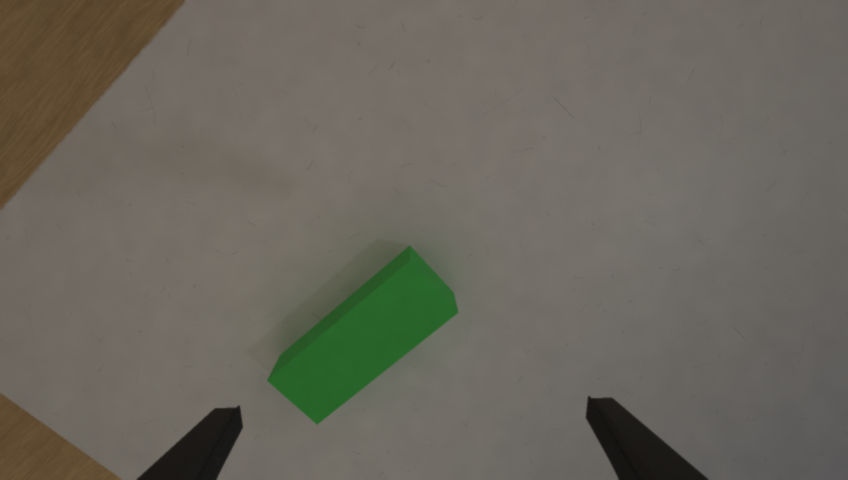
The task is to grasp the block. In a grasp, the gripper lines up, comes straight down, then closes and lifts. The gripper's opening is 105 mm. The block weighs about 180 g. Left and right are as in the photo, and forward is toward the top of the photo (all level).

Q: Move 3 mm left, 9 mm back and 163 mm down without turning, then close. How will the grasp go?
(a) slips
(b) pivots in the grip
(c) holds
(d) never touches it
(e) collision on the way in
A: a

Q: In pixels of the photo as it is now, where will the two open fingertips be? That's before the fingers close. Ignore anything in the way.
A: [326, 262] and [488, 259]
